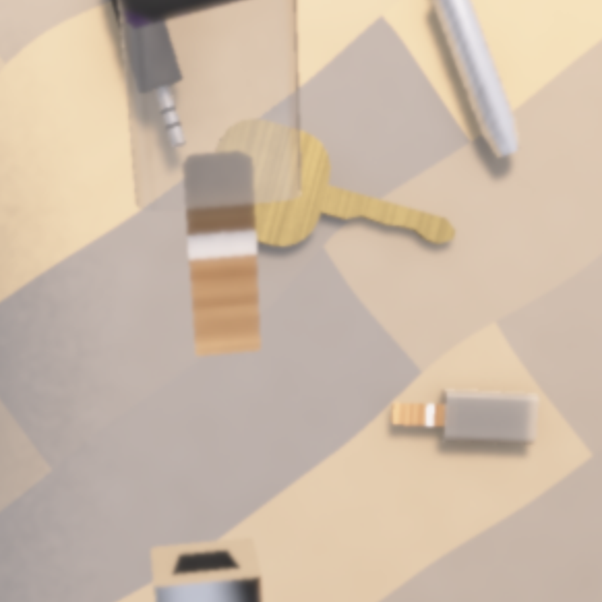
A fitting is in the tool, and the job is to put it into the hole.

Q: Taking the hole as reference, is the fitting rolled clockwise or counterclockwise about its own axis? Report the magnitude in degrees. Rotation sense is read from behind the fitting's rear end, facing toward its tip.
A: 0°

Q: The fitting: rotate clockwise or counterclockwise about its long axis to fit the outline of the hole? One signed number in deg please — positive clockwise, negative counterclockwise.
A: 0

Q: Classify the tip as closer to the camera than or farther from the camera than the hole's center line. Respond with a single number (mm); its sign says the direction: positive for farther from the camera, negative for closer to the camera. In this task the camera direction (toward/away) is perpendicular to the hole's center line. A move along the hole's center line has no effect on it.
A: -0.2

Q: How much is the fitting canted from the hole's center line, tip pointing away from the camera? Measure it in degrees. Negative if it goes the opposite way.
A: 0

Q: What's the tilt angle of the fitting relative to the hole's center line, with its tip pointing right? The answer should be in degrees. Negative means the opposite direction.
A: 0
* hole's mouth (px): (204, 561)
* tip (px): (226, 347)
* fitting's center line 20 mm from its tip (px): (212, 88)
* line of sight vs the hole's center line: 57°
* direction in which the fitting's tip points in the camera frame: [0.06, 0.91, 0.41]
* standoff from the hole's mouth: 19.6 mm
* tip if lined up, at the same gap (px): (190, 349)
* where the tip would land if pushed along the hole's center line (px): (238, 560)
